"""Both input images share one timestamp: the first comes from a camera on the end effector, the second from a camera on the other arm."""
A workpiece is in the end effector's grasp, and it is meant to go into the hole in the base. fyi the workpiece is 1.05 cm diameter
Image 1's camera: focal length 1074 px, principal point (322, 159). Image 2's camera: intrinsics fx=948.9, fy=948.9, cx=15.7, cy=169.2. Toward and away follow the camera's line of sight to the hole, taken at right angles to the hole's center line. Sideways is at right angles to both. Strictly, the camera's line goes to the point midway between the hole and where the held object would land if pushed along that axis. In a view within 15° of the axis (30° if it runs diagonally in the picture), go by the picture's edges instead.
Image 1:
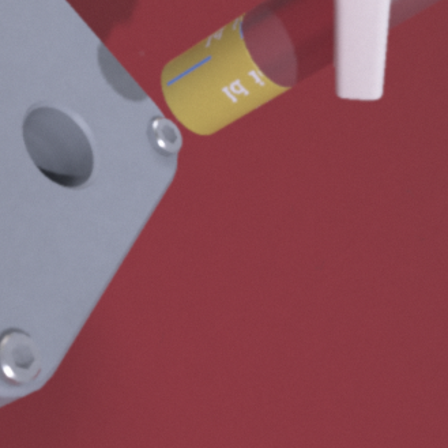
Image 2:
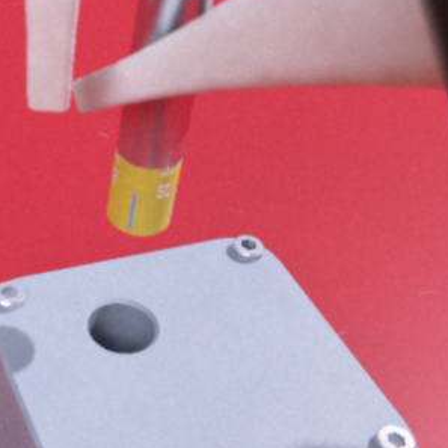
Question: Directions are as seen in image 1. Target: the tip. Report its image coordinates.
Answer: (189, 98)

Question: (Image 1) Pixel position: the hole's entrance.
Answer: (62, 144)

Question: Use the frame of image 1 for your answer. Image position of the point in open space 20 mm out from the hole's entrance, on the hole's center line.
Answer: (164, 79)

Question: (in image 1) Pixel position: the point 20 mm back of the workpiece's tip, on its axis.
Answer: (309, 24)

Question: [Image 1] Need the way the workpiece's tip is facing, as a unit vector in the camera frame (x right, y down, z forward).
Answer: [-0.77, 0.41, 0.49]

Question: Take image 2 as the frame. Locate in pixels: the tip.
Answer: (138, 216)

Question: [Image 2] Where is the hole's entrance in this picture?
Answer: (121, 325)

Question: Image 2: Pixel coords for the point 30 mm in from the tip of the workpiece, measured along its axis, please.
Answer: (164, 61)

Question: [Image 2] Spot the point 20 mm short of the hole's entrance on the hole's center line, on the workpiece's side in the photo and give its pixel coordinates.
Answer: (136, 241)

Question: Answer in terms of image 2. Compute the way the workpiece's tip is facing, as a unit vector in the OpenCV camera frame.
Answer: [-0.05, 0.79, 0.61]

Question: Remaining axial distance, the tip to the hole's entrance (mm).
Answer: 22.2 mm

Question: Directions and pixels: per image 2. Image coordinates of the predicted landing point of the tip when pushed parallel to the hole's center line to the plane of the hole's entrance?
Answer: (121, 309)

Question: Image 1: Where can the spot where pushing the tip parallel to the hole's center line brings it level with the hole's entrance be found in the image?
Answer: (74, 169)

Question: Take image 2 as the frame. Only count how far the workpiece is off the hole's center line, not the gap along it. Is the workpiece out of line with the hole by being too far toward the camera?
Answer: No

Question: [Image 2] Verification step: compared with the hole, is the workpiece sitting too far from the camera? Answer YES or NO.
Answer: YES
